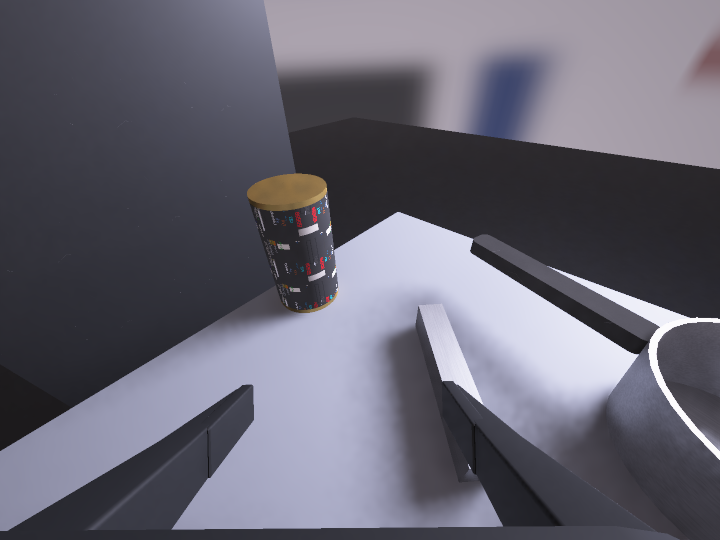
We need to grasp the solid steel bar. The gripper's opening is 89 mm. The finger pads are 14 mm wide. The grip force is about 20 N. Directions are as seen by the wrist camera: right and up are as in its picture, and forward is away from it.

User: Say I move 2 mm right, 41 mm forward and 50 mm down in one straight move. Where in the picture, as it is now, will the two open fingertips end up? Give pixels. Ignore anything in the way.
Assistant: [283, 448] and [424, 446]

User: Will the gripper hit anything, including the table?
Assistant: No

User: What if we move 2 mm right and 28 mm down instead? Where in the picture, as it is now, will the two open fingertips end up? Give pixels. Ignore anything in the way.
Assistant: [259, 461] and [447, 459]

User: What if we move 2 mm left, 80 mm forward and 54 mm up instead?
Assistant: [292, 281] and [407, 278]

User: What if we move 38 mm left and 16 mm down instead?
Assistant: [173, 435] and [360, 433]

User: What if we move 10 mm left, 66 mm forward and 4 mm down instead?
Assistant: [276, 362] and [399, 360]
